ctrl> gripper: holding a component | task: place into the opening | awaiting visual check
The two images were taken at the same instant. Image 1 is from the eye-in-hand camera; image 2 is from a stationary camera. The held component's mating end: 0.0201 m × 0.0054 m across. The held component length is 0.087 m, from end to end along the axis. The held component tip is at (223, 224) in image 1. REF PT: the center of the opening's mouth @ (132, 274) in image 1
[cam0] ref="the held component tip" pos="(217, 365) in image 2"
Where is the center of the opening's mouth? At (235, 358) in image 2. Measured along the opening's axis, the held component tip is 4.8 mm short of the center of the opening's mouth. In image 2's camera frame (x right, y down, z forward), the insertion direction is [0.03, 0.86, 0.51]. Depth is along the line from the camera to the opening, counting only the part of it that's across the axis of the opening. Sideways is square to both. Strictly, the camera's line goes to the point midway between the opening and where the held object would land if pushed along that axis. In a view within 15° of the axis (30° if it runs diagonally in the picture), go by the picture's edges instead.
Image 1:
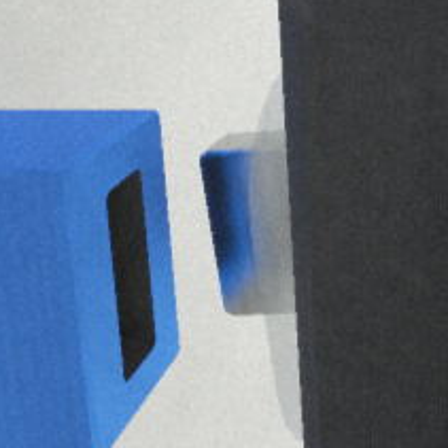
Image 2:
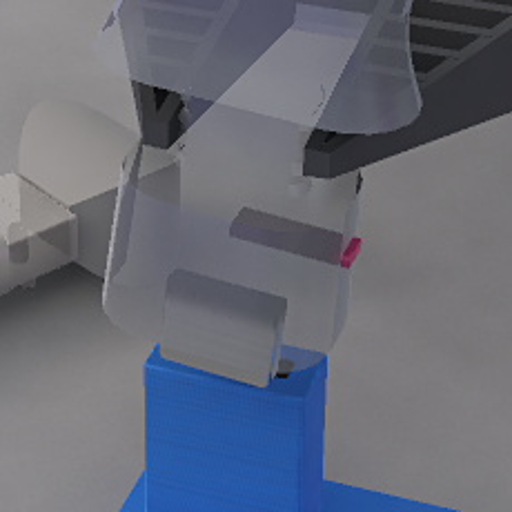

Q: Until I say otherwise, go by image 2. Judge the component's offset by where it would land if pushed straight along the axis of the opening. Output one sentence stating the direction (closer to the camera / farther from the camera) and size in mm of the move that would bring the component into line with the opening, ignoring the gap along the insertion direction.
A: Move it 9 mm farther from the camera.
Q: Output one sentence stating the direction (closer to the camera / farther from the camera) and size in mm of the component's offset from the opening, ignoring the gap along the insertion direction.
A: The component is 9 mm closer to the camera.
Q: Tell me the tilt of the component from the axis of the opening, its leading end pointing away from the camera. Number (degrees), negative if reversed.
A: -1
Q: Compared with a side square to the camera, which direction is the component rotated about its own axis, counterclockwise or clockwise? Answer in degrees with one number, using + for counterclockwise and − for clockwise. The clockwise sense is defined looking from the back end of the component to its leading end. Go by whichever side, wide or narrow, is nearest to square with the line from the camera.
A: -15
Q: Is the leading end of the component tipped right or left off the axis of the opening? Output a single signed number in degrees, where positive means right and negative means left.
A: -5
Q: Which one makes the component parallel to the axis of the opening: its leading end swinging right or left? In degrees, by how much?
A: Right, 5 degrees
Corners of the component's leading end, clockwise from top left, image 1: (198, 156), (222, 135), (246, 286), (224, 315)
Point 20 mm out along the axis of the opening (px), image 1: (332, 273)
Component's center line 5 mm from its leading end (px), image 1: (266, 221)
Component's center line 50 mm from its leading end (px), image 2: (250, 110)
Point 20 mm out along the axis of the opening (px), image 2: (237, 263)
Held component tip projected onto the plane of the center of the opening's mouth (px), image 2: (217, 388)
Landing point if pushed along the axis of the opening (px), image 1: (181, 224)
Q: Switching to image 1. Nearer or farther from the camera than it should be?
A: farther
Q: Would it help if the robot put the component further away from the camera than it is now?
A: No
